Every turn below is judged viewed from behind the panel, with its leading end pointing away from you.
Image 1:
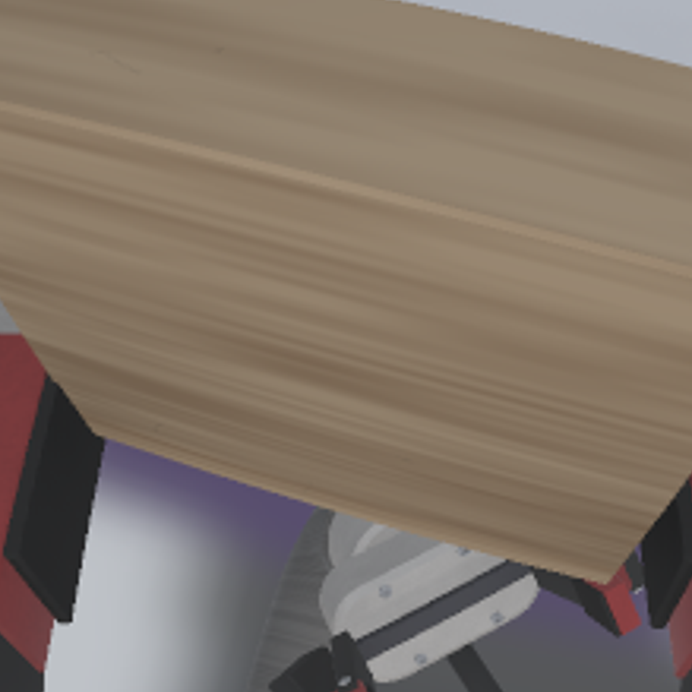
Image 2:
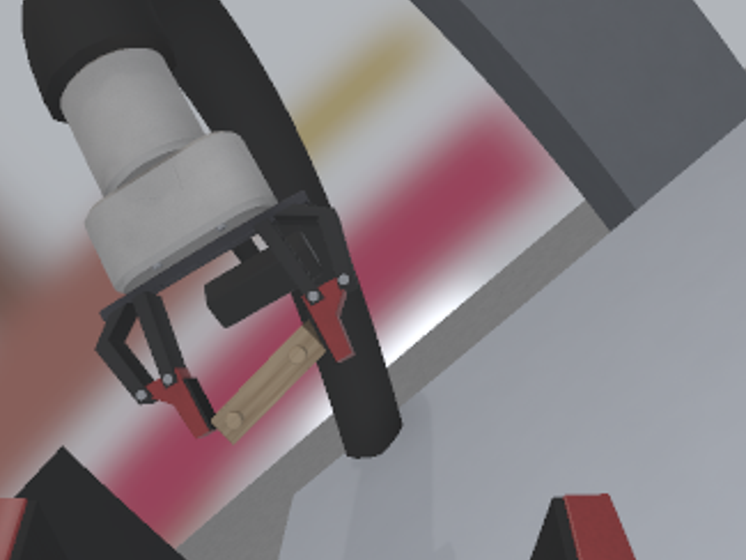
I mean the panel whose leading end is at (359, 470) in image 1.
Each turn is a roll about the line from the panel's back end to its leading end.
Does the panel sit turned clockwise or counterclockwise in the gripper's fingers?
clockwise

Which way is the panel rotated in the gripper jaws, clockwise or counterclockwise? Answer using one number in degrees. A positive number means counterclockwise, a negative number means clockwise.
-17
